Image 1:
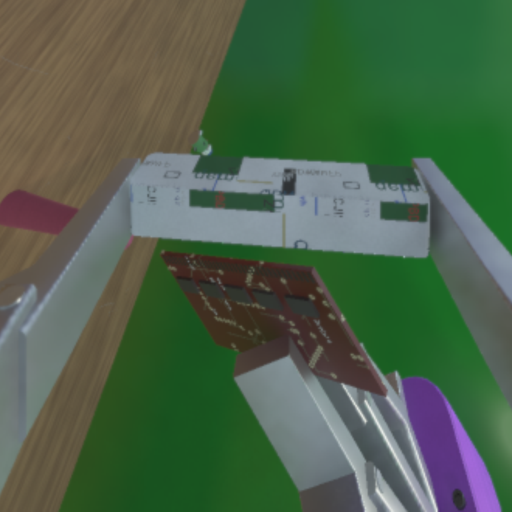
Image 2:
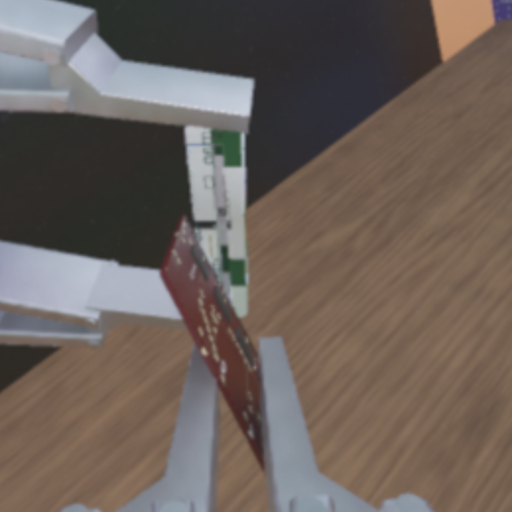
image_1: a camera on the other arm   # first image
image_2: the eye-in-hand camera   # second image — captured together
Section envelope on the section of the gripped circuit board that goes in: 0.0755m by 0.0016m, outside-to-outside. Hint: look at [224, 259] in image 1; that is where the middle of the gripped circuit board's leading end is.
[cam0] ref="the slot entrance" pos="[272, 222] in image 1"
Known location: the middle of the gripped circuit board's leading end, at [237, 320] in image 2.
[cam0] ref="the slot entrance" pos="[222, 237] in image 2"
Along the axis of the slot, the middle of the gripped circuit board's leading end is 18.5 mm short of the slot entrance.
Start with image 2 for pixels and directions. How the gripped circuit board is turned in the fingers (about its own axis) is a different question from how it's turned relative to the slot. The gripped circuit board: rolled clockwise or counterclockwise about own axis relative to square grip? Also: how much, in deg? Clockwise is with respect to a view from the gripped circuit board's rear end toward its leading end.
Counterclockwise, 26°
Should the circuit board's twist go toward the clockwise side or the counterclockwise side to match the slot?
clockwise
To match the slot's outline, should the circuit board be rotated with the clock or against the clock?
with
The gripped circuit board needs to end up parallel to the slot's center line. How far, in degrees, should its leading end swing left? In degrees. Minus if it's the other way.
-1
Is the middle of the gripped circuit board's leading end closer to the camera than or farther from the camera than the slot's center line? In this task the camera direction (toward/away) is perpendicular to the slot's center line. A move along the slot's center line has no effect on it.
Farther
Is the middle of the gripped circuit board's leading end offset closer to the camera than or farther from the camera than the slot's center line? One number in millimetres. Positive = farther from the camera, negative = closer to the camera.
16.8
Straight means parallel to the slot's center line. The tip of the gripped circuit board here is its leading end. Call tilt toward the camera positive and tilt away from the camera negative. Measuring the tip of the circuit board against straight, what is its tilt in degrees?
-29°
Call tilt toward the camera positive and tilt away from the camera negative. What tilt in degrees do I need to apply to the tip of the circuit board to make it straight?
+29°
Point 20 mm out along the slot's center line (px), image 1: [273, 282]
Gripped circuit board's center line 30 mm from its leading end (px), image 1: [268, 330]
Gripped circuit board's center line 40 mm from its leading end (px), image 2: [239, 407]
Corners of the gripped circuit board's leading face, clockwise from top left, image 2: [182, 221], [187, 219], [292, 418], [287, 420]
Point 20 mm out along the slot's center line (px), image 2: [218, 289]
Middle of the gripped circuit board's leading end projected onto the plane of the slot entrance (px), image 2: [239, 271]
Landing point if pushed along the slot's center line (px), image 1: [223, 206]
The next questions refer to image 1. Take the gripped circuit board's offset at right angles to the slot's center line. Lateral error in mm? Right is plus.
-16.0 mm
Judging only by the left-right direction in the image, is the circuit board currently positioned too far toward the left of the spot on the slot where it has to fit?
Yes
